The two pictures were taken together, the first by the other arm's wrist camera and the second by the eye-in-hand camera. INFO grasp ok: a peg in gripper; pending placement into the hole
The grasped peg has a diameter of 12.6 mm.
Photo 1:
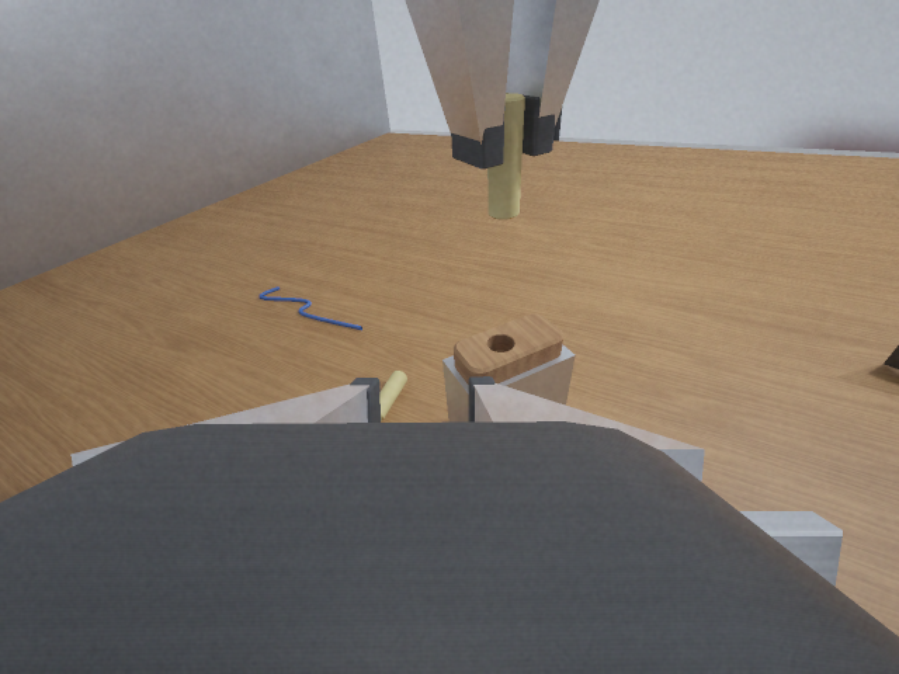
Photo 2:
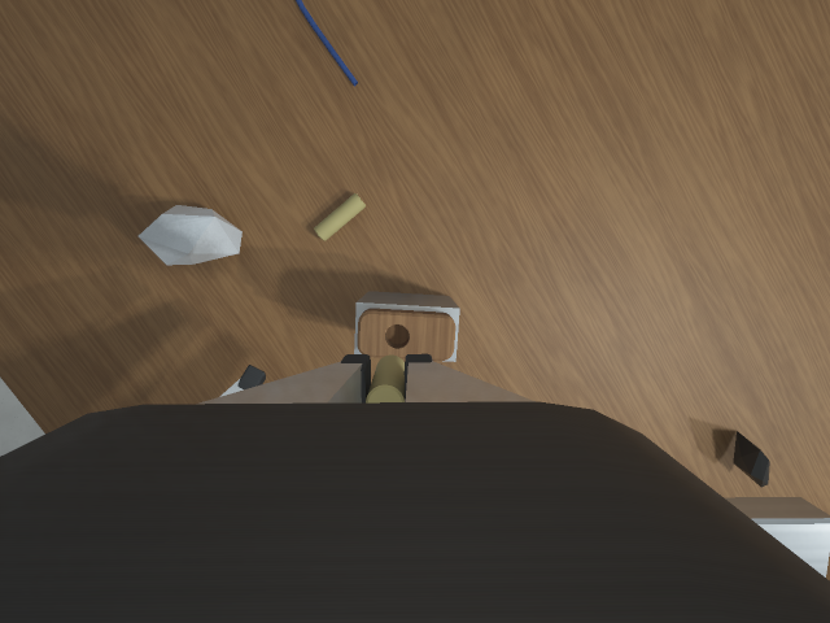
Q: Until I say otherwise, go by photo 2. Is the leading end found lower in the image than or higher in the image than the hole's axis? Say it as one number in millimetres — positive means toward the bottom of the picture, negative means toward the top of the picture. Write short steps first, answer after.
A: Leading end at (391, 369), hole at (397, 336)
Gap along the axis ≈ 67.9 mm
Pushed straight in, it lands at (397, 336)
Its miss has a component of 0.0 px toward the bottom of the picture
Scale that way ≈ 1.69 px/mm
Offset = 0.0 / 1.69 = 0.0 mm
So: 0.0

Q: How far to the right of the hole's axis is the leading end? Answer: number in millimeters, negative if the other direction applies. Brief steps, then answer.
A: Leading end at (391, 369), hole at (397, 336)
Gap along the axis ≈ 67.9 mm
Pushed straight in, it lands at (397, 336)
Its miss has a component of 0.1 px to the right
Scale that way ≈ 1.72 px/mm
Offset = 0.1 / 1.72 = 0.1 mm
So: 0.1
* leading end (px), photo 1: (503, 214)
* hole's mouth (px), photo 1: (500, 342)
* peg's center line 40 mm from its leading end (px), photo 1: (506, 99)
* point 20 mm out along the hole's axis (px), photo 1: (501, 311)
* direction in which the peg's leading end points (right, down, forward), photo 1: [0.07, 0.78, 0.63]
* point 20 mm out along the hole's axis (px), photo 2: (395, 344)
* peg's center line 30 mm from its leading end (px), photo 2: (387, 393)
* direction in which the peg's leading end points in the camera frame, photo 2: [-0.01, -0.14, 0.99]
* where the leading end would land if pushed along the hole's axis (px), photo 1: (500, 342)
